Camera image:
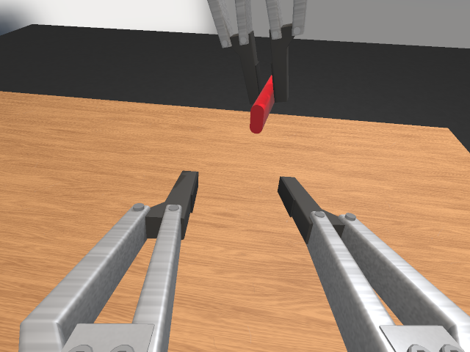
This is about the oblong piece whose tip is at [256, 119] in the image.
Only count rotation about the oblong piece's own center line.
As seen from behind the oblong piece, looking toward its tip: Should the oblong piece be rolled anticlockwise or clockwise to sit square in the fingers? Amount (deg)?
clockwise, 11.8°

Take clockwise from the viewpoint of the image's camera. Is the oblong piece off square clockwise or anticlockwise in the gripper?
clockwise
